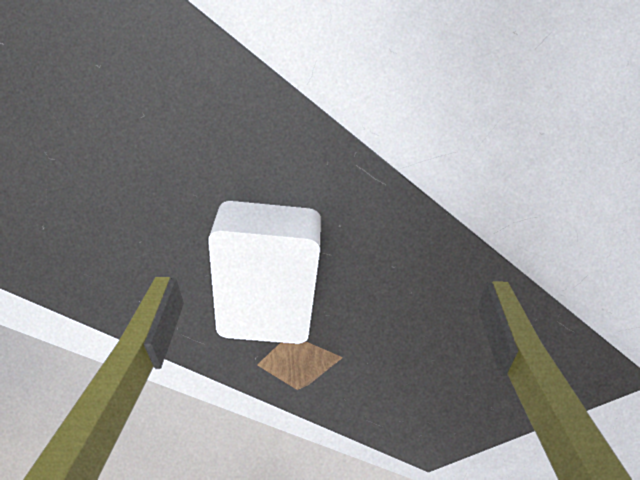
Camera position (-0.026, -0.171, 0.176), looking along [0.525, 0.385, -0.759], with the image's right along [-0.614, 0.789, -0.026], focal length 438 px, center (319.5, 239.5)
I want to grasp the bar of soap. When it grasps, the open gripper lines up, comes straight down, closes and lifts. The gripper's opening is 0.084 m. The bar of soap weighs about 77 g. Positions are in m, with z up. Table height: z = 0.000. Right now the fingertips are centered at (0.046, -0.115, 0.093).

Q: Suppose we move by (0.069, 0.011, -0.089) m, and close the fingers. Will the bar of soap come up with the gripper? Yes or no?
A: Yes
